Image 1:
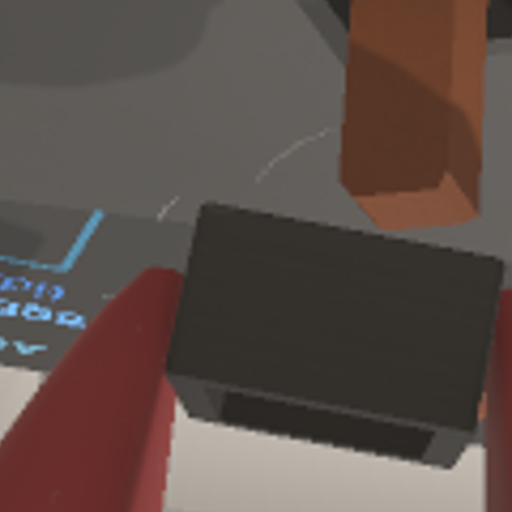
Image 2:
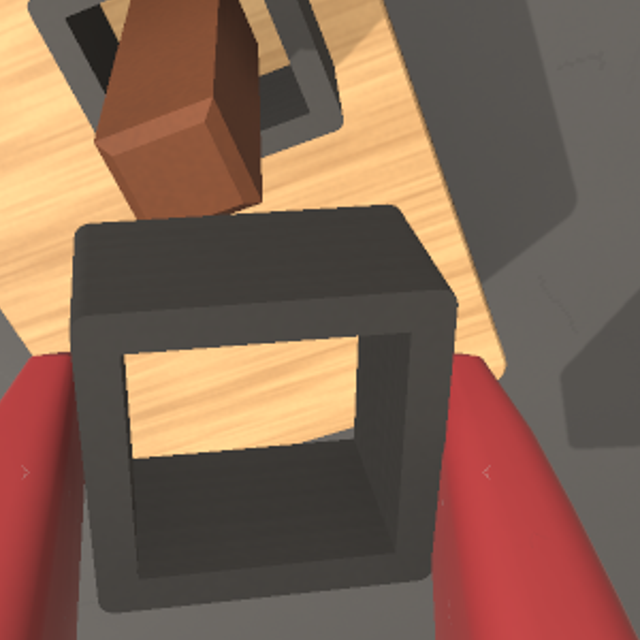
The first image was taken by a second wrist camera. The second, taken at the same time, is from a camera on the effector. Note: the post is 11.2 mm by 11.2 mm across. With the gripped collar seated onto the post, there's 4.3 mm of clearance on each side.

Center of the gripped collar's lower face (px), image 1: (351, 267)
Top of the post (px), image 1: (409, 210)
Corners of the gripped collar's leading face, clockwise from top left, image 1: (199, 199), (508, 258), (478, 324), (221, 274)
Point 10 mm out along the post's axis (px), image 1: (404, 304)
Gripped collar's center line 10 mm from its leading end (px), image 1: (329, 373)
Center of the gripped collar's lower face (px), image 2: (243, 353)
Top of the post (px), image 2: (178, 180)
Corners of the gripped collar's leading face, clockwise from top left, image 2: (72, 222), (402, 201), (386, 463), (99, 490)
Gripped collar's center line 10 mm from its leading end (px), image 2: (259, 422)
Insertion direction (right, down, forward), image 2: [-0.01, -0.57, 0.82]
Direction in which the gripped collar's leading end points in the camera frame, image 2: [-0.13, -0.46, 0.88]
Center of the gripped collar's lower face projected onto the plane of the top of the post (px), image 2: (243, 280)
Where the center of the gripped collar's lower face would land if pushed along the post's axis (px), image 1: (358, 160)
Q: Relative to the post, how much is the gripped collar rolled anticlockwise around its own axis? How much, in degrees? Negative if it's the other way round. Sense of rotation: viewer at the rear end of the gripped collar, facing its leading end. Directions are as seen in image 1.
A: -22
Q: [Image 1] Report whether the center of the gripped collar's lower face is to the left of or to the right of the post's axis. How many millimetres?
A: Left, 5 mm
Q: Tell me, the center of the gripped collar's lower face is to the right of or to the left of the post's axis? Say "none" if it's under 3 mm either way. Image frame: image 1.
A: Left
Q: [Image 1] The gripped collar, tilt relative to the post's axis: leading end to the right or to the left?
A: Right
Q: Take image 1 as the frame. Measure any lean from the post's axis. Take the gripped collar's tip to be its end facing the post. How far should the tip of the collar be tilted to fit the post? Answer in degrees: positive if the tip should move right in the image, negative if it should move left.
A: -7°
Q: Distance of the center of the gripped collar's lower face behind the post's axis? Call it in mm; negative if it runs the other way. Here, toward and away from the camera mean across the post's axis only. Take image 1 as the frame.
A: -11
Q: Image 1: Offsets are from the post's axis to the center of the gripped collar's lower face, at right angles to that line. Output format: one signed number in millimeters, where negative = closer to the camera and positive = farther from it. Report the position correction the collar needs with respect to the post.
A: 11
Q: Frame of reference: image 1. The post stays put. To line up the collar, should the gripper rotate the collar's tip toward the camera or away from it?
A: Rotate the tip 7° away from the camera.
